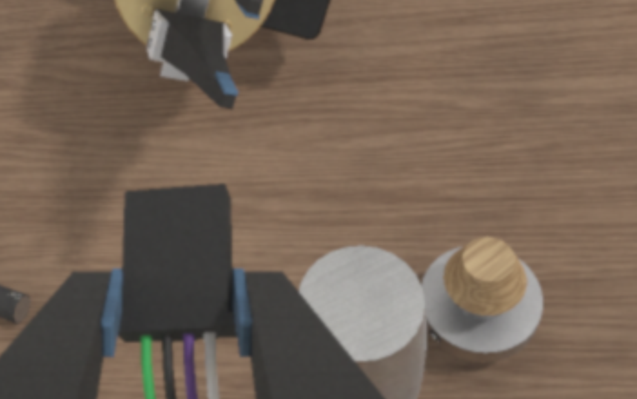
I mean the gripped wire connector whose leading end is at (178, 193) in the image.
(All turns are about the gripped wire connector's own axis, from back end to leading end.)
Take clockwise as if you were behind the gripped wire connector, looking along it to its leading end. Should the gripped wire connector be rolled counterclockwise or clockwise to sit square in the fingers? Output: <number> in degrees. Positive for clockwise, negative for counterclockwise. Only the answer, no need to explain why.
11
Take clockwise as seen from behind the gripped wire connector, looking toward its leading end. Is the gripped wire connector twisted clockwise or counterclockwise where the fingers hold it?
Counterclockwise
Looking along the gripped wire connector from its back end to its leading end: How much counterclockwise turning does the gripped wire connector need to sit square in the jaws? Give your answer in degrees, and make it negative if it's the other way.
-11
